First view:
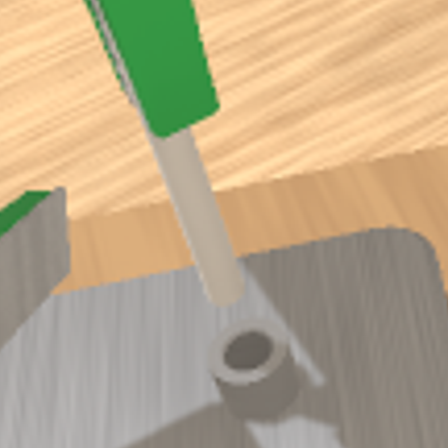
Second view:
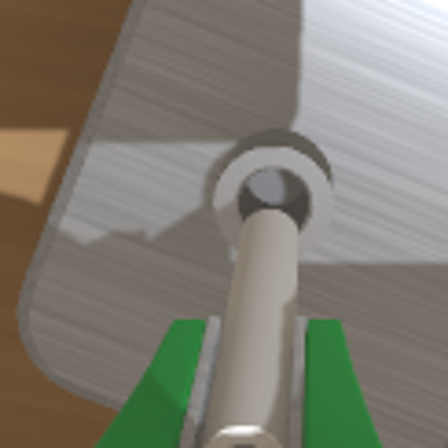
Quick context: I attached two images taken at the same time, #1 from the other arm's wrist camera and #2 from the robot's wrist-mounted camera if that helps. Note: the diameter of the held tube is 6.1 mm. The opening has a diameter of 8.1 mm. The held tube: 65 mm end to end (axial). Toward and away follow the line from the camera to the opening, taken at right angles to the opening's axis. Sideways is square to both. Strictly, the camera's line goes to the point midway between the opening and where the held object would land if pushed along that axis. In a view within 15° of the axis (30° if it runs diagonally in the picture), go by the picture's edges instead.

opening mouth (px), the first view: (247, 349)
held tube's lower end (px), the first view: (226, 291)
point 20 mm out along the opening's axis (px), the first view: (219, 271)
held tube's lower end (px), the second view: (269, 236)
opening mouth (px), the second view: (273, 205)
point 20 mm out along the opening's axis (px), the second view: (268, 248)
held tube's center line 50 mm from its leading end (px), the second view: (252, 395)
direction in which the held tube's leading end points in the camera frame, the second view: [0.00, -0.22, 0.98]
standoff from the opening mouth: 15.2 mm
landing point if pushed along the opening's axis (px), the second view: (273, 204)
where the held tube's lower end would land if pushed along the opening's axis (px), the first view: (247, 349)
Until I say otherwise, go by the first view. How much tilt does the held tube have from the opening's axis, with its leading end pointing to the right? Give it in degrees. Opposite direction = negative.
0
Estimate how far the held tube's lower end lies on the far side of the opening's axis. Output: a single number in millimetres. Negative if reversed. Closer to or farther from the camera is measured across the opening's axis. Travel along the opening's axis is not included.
0.0
